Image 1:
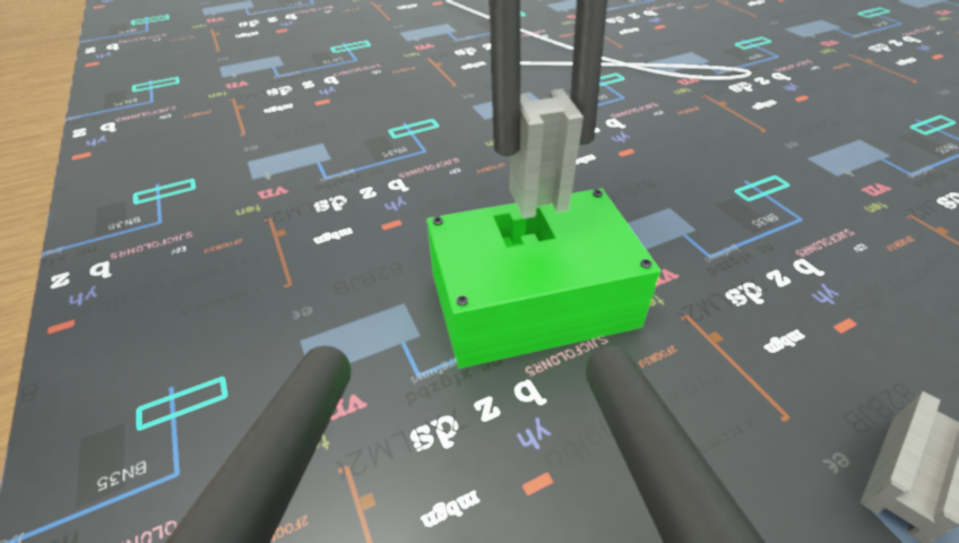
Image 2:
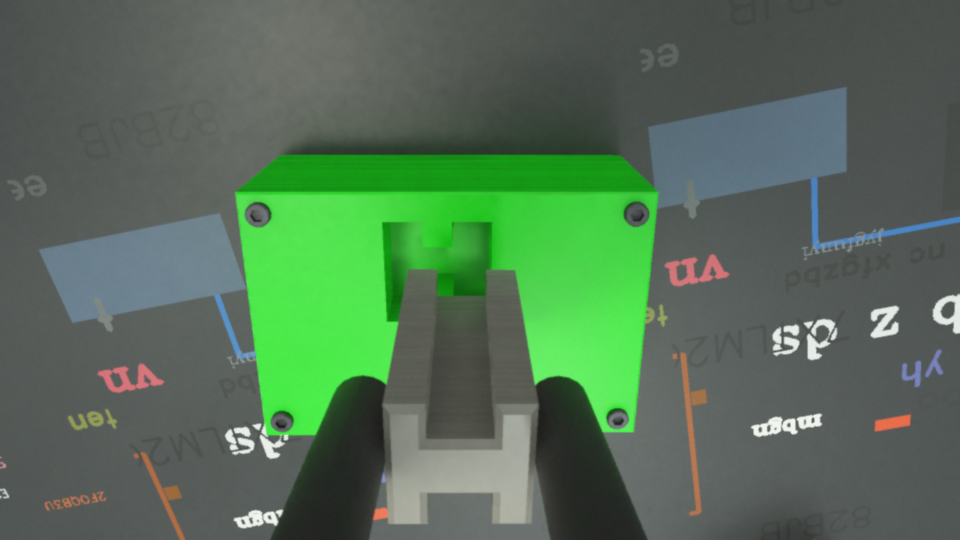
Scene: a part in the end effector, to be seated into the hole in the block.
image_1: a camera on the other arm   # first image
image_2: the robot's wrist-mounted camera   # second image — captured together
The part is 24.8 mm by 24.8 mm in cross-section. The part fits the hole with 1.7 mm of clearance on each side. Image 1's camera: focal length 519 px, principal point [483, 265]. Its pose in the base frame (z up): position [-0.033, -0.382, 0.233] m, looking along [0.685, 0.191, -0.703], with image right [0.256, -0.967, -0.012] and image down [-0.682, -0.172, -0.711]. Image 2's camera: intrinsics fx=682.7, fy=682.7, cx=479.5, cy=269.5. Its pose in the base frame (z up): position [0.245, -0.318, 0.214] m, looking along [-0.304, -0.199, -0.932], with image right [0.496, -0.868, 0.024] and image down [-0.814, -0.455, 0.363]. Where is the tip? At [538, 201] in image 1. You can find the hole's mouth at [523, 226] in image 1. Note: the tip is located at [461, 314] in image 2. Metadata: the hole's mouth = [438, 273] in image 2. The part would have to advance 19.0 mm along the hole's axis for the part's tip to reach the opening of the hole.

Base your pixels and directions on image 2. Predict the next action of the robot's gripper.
Swing the part's tail end 2° toward the viewer, pivoting on its tip. Move the part 6.3 mm to the left and 2.9 mm toward the viewer. Then slide it straight in.

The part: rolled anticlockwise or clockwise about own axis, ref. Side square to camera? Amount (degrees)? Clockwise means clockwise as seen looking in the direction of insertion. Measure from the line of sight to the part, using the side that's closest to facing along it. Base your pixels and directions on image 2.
0°
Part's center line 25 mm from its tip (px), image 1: [542, 161]
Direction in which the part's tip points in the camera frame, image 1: [0.00, 0.68, 0.73]
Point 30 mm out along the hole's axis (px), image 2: [433, 322]
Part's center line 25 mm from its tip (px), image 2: [461, 370]
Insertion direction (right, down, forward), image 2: [-0.02, -0.36, 0.93]
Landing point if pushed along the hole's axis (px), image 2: [461, 284]
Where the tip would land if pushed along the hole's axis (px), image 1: [536, 228]

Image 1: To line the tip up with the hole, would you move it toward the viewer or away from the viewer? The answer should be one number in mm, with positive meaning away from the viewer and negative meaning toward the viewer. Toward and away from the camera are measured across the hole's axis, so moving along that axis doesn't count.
+0.9

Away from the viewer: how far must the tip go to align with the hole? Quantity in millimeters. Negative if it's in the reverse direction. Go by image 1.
+0.9
